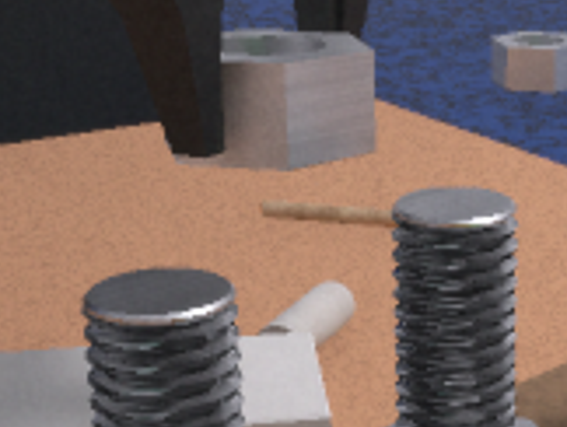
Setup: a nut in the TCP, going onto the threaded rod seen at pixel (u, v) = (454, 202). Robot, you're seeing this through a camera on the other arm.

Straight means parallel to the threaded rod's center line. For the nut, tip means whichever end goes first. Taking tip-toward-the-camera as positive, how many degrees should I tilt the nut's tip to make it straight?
-2 degrees

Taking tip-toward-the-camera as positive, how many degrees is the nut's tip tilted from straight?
2 degrees

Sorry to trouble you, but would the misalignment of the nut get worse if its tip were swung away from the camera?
No

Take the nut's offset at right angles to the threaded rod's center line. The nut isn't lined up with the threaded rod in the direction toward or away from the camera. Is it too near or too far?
Too far

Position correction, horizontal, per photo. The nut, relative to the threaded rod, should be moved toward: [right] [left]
Right

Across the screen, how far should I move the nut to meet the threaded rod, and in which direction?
29.3 mm to the right
